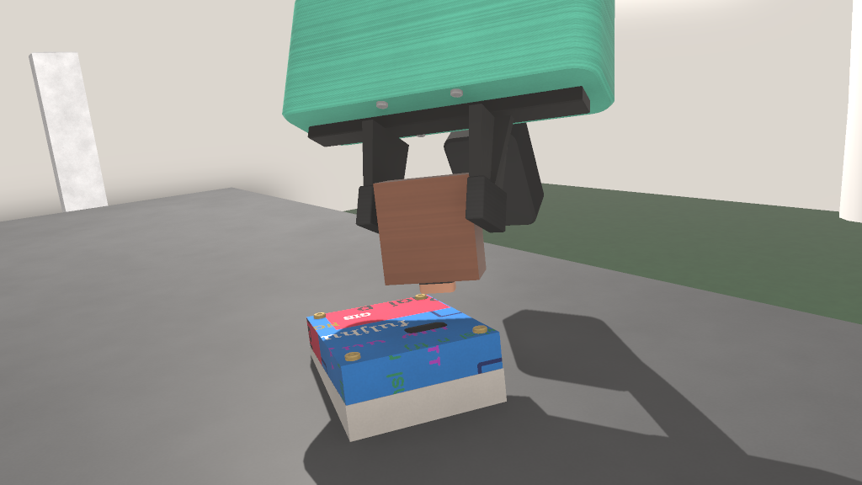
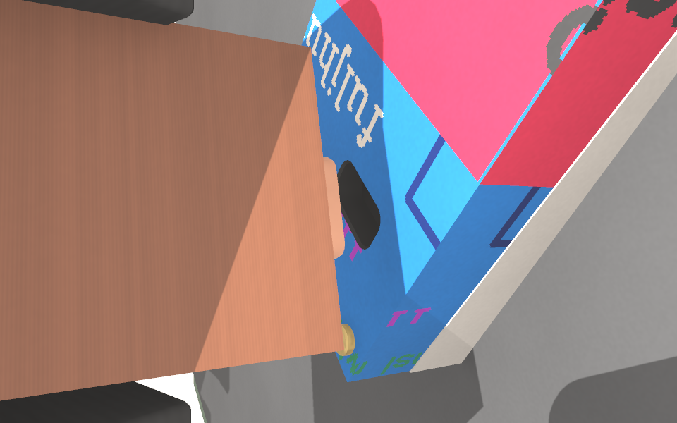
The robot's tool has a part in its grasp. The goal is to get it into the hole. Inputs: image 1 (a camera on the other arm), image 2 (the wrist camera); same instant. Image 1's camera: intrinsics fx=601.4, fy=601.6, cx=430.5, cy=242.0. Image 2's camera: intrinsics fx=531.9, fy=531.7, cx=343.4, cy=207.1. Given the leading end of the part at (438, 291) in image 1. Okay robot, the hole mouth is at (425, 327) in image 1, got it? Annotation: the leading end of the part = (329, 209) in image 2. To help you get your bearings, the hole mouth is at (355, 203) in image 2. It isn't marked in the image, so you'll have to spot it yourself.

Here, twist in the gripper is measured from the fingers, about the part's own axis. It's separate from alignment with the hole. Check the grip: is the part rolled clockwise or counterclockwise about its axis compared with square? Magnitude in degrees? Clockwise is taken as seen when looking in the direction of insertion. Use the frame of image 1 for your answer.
Counterclockwise, 13.7 degrees
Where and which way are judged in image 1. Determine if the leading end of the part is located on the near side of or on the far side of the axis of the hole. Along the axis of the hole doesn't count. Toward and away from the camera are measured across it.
Far side
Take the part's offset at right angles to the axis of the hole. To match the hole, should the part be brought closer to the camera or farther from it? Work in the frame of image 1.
Closer
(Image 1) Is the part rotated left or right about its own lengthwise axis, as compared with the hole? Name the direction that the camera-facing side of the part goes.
Left
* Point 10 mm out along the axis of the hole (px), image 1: (423, 303)
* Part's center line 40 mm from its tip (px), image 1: (428, 196)
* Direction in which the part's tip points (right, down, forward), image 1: [0.11, 0.98, 0.14]
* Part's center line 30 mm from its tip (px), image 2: (108, 208)
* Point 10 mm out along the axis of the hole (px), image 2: (304, 202)
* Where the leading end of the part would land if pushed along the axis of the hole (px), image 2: (396, 210)
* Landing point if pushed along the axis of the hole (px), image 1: (441, 318)
